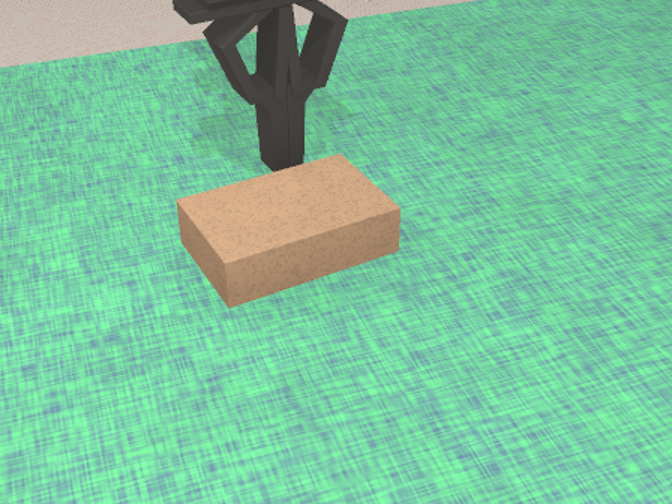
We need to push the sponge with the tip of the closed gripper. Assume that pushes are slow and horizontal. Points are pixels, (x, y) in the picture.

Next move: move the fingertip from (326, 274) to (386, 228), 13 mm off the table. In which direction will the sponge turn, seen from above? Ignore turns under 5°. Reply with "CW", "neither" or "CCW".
CCW
